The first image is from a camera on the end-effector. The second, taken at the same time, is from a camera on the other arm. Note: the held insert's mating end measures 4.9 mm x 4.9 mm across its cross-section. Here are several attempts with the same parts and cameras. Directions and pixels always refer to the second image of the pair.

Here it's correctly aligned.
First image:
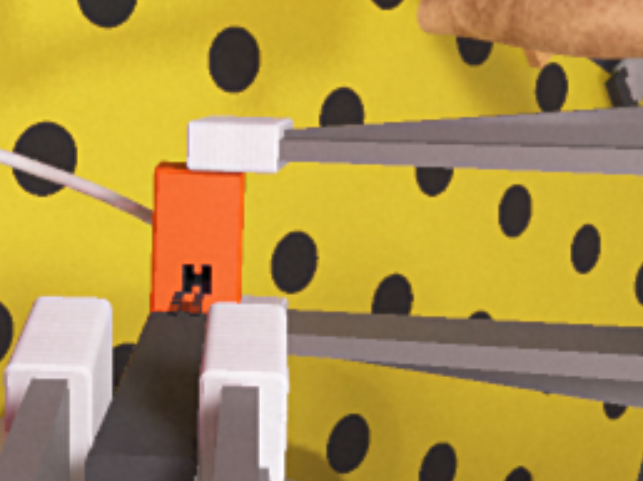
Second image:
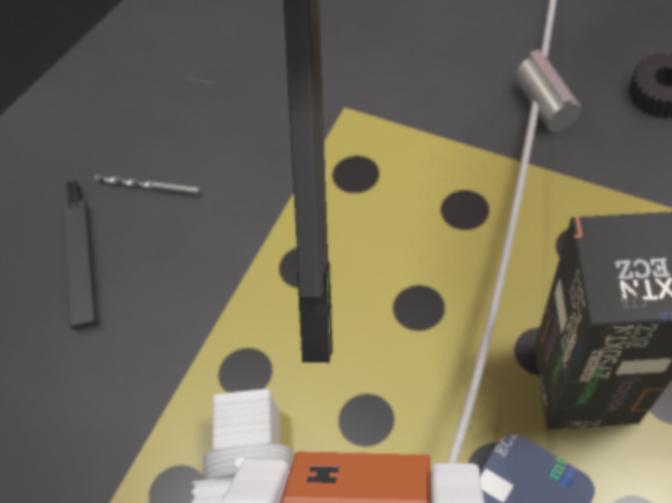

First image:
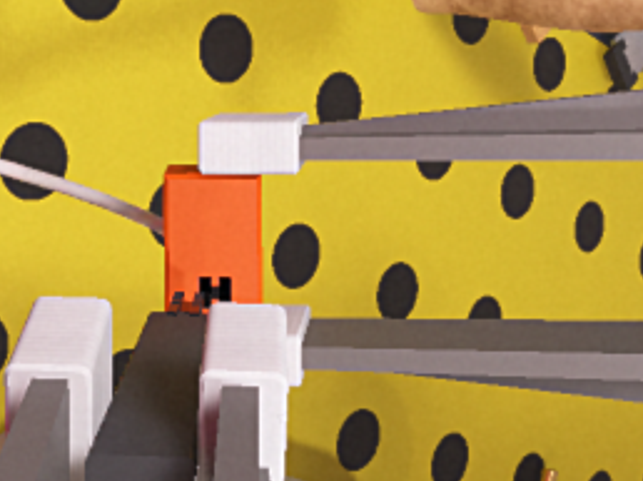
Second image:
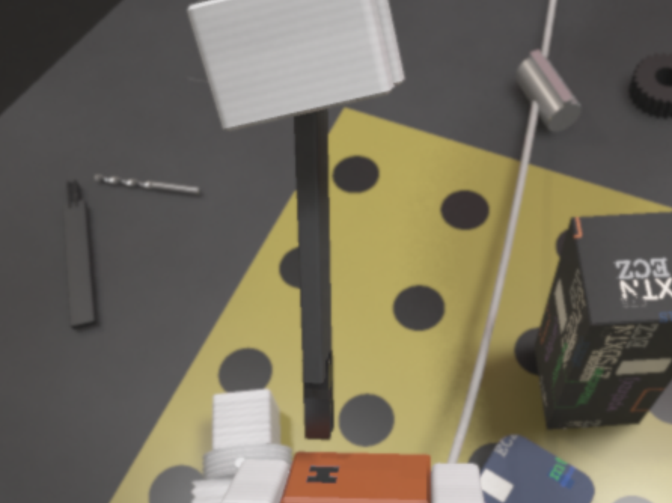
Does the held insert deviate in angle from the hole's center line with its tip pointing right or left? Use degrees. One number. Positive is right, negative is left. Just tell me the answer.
-1
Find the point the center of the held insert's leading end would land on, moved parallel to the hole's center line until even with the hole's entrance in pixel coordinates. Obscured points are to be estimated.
[321, 461]

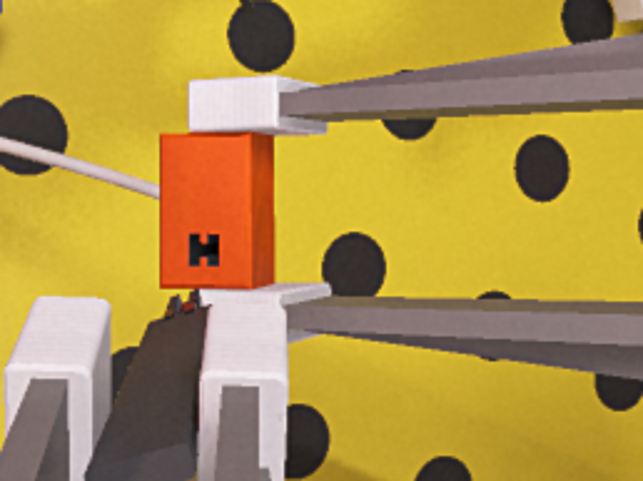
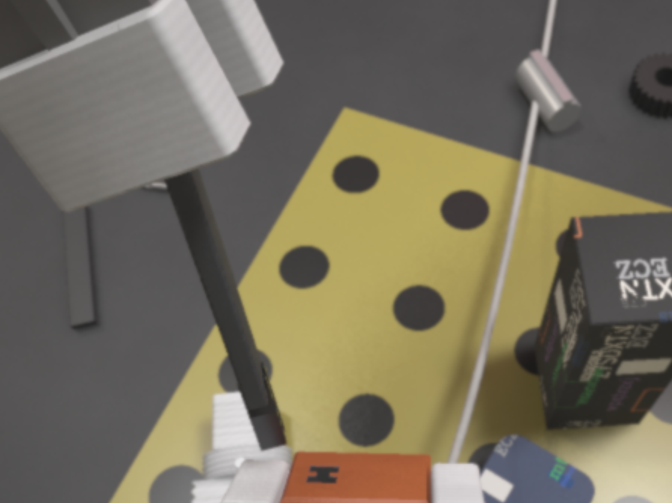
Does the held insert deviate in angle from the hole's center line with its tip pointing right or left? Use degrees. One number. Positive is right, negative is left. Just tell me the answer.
10
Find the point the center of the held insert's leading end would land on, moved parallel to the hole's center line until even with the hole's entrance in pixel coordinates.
[275, 472]

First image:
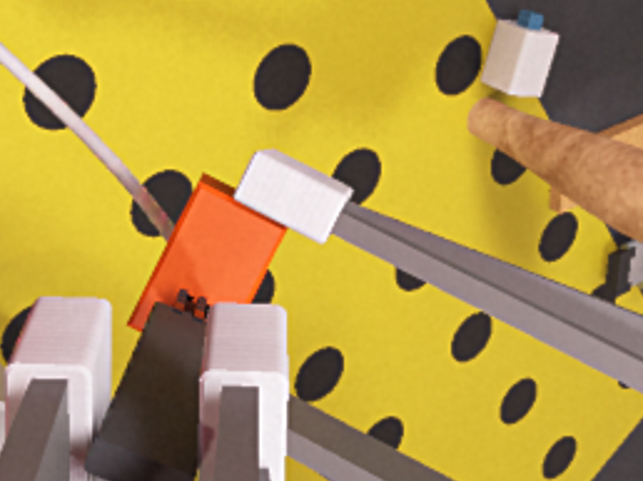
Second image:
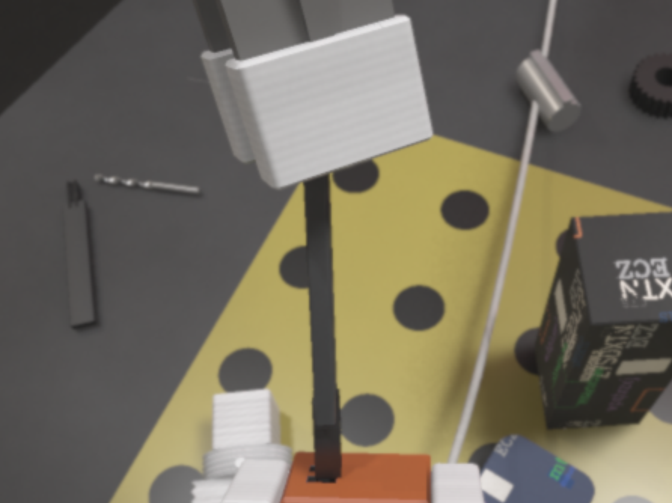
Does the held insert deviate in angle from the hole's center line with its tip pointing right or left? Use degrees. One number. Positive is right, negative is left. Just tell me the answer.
0
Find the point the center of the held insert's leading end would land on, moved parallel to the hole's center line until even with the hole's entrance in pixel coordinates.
[329, 472]

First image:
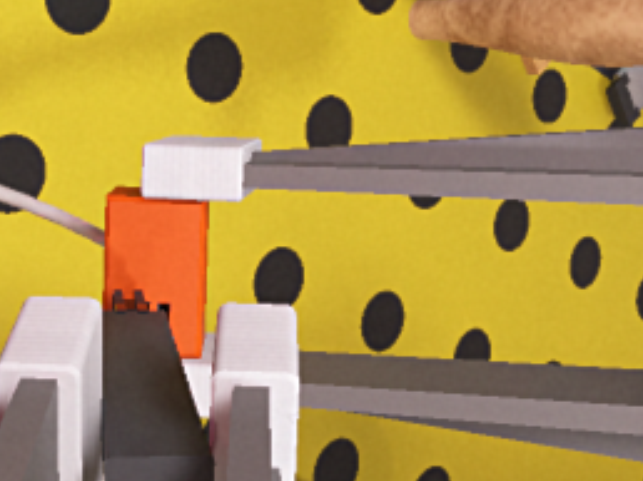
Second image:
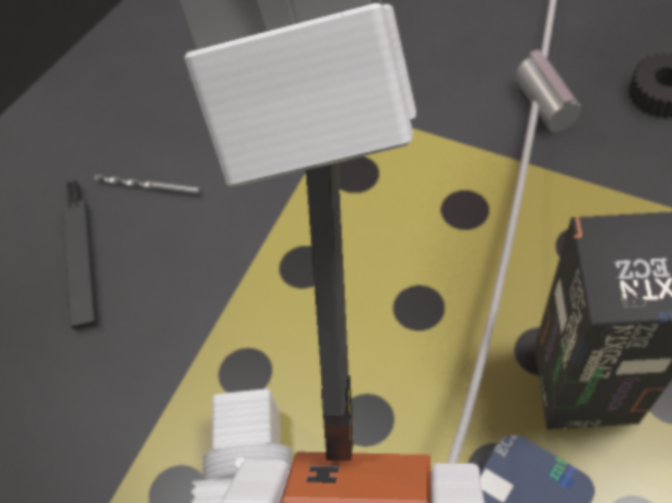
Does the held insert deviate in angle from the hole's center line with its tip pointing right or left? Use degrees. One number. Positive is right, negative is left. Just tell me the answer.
1
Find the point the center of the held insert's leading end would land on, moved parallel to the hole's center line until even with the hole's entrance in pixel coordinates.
[340, 462]

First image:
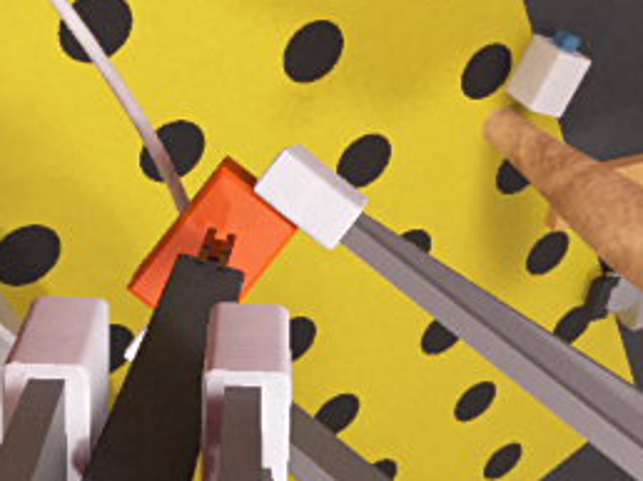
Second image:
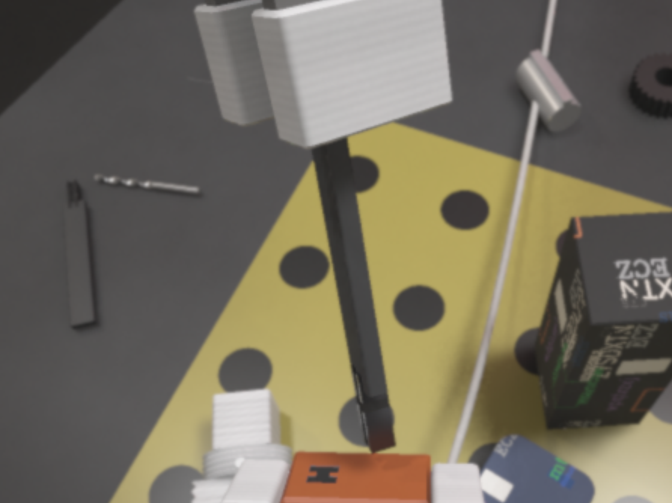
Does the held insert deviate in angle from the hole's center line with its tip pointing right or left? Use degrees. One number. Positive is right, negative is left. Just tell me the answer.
8
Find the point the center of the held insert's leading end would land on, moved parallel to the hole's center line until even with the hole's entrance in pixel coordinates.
[380, 471]
